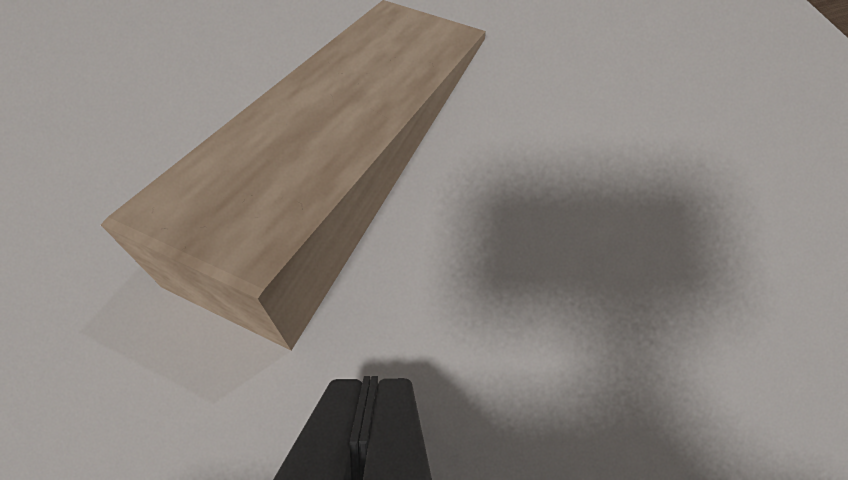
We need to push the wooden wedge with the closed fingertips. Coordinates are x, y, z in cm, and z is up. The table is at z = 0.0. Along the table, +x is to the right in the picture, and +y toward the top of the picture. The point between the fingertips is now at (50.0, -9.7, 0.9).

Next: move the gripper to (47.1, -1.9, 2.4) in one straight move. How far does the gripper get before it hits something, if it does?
About 2.2 cm

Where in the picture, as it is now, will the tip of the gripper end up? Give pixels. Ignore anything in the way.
(259, 61)

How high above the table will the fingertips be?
2.4 cm
